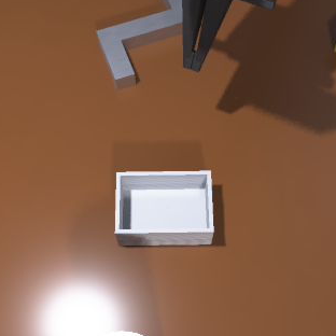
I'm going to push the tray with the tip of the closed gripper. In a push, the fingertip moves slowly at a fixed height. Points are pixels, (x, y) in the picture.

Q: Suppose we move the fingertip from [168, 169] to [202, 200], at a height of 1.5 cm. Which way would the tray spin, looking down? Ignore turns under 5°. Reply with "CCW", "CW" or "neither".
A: CW
